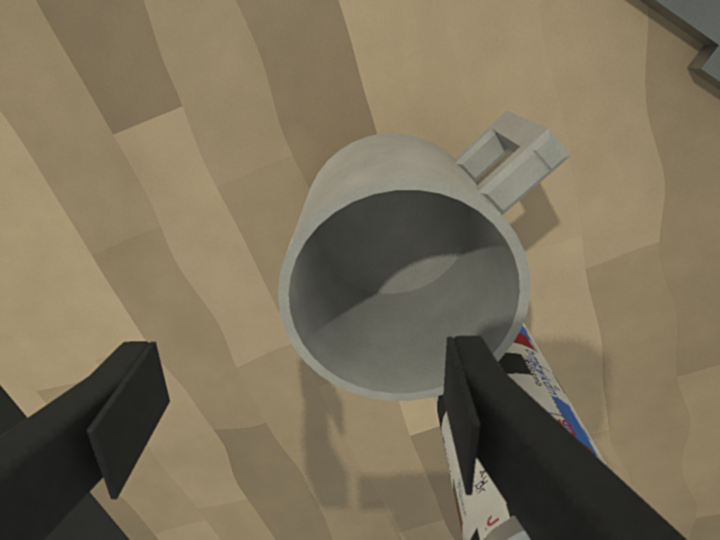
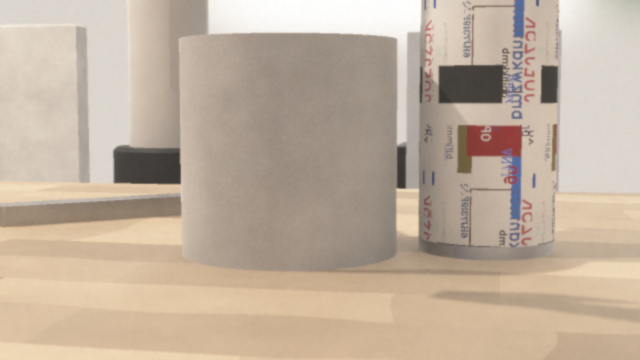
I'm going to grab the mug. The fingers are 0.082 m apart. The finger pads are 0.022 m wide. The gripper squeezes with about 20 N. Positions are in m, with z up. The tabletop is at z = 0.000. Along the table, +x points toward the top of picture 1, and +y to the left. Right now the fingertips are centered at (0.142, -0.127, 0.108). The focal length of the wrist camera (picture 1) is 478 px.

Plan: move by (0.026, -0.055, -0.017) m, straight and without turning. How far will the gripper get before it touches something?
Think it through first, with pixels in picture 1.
Path of the gripper's tip: (303, 369) to (489, 265)
Height above the table: 0.108 m to 0.091 m
Nothing is in the way.
Answer: All the way
